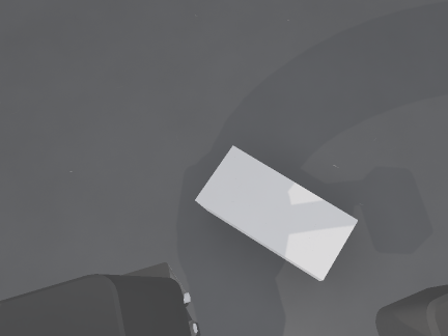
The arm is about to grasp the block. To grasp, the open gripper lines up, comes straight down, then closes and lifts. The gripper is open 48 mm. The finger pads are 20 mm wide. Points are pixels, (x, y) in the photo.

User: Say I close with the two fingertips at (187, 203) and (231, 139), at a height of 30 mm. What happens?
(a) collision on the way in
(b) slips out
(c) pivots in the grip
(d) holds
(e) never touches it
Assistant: d
